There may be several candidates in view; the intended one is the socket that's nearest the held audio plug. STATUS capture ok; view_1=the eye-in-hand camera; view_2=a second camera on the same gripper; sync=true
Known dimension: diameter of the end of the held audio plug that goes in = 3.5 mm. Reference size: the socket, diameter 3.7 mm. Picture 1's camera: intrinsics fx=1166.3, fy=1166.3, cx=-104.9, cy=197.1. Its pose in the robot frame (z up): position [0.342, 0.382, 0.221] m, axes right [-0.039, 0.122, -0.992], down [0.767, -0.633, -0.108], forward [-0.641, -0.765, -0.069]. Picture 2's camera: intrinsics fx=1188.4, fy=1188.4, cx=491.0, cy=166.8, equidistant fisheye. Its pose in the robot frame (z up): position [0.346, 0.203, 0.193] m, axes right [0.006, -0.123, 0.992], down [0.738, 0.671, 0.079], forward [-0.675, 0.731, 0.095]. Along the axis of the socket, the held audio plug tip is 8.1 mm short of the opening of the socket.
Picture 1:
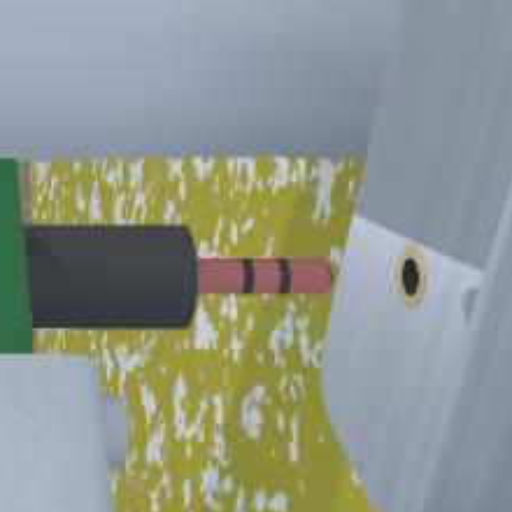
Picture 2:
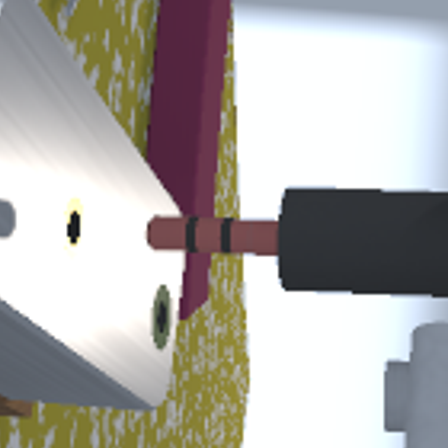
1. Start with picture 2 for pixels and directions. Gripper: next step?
It's lined up and straight, so slide it straight in.
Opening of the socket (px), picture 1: [410, 277]
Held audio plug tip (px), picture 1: [327, 276]
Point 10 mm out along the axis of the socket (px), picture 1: [308, 276]
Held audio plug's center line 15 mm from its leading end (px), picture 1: [173, 276]
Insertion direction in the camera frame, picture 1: [1.00, 0.00, 0.01]
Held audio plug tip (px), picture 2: [149, 232]
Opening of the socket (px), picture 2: [73, 228]
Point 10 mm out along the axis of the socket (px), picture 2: [167, 232]
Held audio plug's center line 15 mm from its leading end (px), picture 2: [297, 238]
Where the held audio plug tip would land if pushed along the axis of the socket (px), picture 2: [73, 228]
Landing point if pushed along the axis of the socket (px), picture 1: [411, 276]
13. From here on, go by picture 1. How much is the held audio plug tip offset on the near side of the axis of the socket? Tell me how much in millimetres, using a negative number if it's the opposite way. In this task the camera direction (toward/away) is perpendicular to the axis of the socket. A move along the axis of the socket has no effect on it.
0.1
